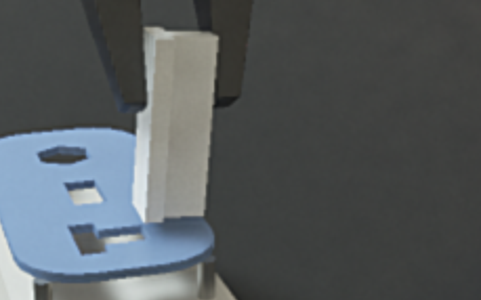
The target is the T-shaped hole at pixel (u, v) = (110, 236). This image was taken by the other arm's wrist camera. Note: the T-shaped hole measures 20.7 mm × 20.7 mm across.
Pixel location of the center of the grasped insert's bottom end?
[169, 212]
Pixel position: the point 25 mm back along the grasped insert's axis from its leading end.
[175, 127]
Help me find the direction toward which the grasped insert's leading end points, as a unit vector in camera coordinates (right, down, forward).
[-0.06, 0.95, 0.32]
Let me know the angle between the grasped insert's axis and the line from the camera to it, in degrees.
72 degrees
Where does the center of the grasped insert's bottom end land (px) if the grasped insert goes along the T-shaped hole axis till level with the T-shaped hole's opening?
[169, 221]
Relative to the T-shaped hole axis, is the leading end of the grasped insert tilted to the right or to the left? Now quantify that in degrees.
left, 4 degrees
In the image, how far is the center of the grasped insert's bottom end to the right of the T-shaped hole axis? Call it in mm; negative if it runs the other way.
16.8
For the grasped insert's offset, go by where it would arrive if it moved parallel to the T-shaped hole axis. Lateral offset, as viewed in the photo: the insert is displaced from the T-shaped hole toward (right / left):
Right
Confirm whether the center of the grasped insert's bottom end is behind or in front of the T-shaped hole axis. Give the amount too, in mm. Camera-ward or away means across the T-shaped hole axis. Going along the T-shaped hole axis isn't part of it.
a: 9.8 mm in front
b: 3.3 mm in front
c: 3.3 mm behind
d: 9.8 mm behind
d
